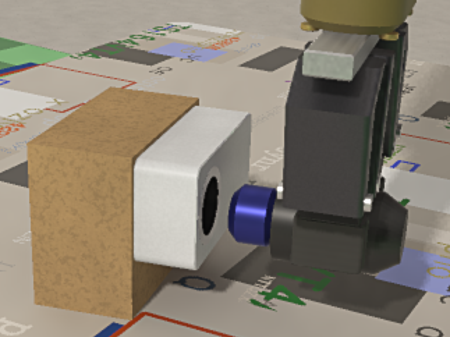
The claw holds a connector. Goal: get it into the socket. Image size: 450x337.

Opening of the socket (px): [210, 205]
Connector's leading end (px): [233, 212]
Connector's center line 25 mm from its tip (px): [316, 224]
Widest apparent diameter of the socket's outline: 60 px
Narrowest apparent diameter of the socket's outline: 15 px
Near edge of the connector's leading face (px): [228, 211]
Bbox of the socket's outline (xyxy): [201, 175, 218, 235]
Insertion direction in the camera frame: [-0.97, -0.15, 0.17]
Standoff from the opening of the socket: 7.1 mm
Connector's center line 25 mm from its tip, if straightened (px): [316, 224]
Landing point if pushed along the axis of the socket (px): [210, 208]
